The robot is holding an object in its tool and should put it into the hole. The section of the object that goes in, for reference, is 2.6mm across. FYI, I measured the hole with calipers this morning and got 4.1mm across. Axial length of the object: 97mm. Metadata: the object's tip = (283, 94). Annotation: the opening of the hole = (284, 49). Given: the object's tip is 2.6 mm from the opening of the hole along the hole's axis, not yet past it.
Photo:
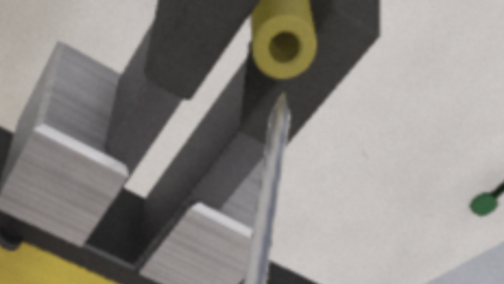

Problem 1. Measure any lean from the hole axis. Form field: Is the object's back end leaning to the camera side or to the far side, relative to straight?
The back end leans 12° to the far side.

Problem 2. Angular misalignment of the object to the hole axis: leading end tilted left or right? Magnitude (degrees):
11 degrees right

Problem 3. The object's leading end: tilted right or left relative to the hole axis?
Right

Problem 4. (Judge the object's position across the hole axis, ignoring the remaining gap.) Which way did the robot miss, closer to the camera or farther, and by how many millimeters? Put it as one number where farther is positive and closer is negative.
+4.6 mm

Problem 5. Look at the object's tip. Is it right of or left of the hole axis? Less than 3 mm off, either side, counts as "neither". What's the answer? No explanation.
neither

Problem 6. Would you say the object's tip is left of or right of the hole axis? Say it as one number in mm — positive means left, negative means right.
0.9
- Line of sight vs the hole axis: 26 degrees
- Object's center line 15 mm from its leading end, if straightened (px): (291, 157)
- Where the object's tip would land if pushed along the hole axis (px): (282, 84)
